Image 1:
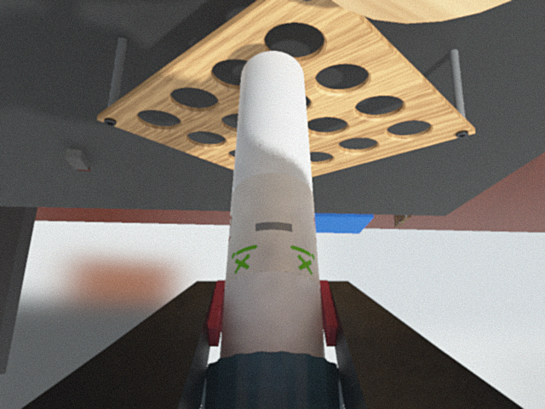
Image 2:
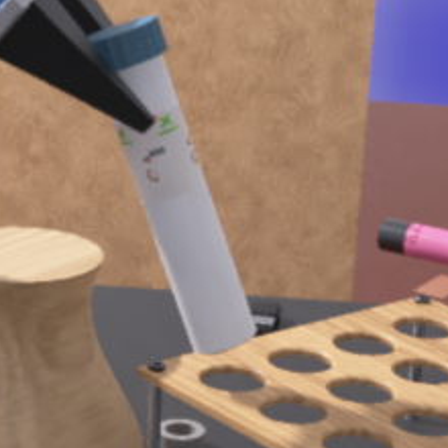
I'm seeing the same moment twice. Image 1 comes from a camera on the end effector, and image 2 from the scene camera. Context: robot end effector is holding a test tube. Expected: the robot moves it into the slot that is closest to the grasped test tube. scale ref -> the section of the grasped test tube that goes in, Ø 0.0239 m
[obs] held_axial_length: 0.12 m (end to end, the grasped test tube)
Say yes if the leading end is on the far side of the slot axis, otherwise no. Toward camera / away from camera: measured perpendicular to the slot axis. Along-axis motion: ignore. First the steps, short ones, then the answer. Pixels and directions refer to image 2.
Image 2: leading end at (225, 342), slot at (233, 378)
Image 1: leading end at (272, 77), slot at (293, 45)
Let g be the gap along the axis, d the offset away from image 2's camera, and s the offset to the right in image 2
s ≈ -3.5 mm
In image 2 it looks 12.8 mm out along the axis: 0.92 g + 0.38 d = 12.8
In image 1 it looks -8.0 mm across the axis (right is positive): 1.0 d + 0.01 s = -8.0
Solving: g = 17.2 mm, d = -8.0 mm
Final answer: no
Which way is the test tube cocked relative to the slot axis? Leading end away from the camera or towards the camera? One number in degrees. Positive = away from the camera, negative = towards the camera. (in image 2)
-3
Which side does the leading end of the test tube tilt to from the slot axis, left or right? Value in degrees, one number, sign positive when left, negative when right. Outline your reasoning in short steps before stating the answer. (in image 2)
Leading end at (225, 342)
50 mm back along its center line: (181, 215)
If it were straight, that would be at (233, 211)
The difference has a component of 51.6 px left
At about 2.81 px/mm, that's 51.6 / 2.81 = 18.4 mm
Its tail end leans asin(18.4 / 50) = 22° that way, so its leading end points right
Final answer: -22
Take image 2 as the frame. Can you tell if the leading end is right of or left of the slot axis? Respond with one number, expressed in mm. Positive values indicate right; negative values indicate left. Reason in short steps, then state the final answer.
Leading end at (225, 342), slot at (233, 378)
Gap along the axis ≈ 17.2 mm
Pushed straight in, it lands at (223, 385)
Its miss has a component of 9.6 px left
Scale that way ≈ 2.71 px/mm
Offset = 9.6 / 2.71 = 3.5 mm
Final answer: -3.5
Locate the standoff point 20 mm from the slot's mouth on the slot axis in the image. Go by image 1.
(293, 89)
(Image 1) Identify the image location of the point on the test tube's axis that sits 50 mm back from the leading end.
(272, 175)
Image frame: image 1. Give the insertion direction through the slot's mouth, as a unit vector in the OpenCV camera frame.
[0.03, -0.96, 0.27]
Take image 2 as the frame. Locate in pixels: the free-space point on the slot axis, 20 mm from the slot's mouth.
(236, 327)
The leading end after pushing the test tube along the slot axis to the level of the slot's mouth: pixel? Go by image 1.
(273, 39)
